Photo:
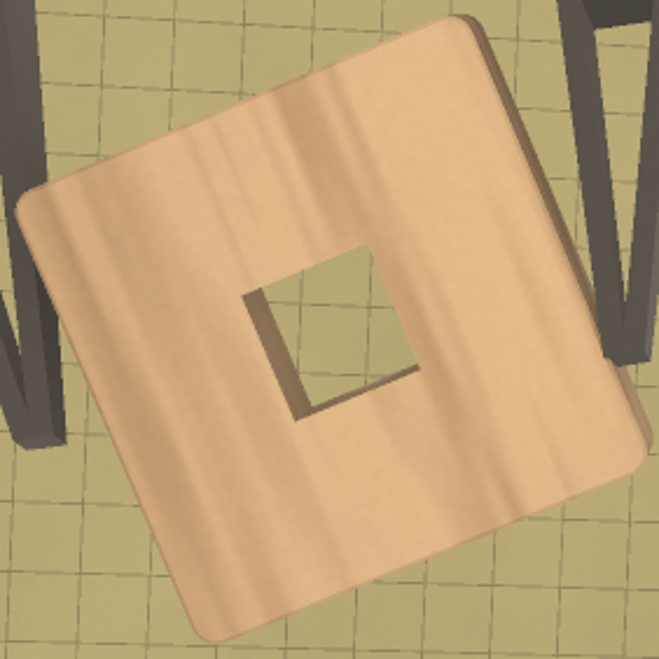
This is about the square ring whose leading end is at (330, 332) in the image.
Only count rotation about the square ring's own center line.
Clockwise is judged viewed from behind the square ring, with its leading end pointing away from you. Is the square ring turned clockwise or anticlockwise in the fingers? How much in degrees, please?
14° clockwise

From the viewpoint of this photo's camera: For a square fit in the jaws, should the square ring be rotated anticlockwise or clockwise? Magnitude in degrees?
14° clockwise

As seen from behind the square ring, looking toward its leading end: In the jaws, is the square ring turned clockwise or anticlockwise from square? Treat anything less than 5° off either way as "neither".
Clockwise

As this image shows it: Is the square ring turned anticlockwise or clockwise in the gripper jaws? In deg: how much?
14° anticlockwise
